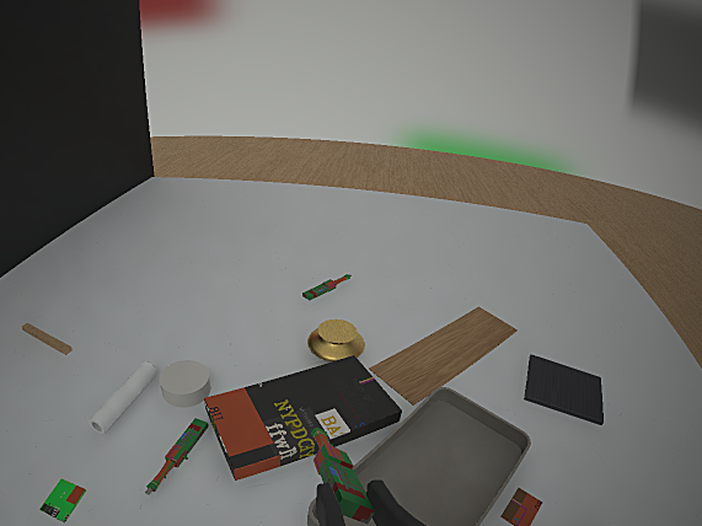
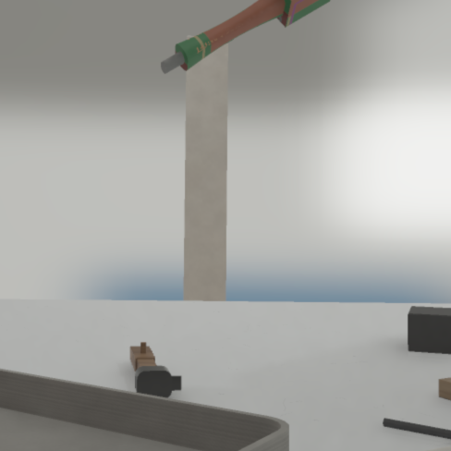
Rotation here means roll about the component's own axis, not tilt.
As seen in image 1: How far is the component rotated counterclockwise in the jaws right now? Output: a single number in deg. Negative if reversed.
-27

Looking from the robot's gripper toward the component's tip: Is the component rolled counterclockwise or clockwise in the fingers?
clockwise

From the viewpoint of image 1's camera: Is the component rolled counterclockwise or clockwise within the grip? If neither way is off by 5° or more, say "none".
clockwise
